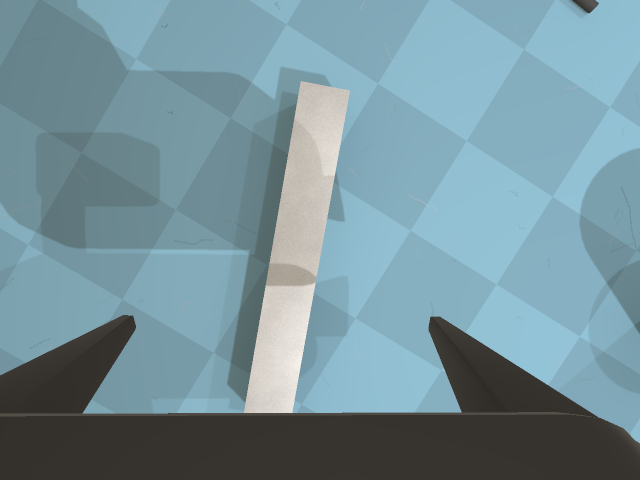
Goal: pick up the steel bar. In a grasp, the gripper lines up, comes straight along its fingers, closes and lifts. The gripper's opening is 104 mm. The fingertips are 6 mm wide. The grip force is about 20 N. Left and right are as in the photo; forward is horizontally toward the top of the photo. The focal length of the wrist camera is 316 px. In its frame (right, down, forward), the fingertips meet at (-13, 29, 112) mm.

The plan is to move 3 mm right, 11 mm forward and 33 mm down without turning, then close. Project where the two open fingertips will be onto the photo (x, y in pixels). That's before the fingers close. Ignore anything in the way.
(182, 274) and (410, 275)

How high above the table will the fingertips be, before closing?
26 mm

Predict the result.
The fingers miss it, and close on air.

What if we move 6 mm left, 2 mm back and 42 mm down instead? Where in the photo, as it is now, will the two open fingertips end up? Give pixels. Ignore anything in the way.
(171, 298) and (385, 299)

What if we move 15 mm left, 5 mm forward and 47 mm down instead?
(157, 283) and (365, 284)

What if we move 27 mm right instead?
(212, 319) and (504, 320)

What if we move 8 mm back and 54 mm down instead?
(193, 303) and (391, 304)
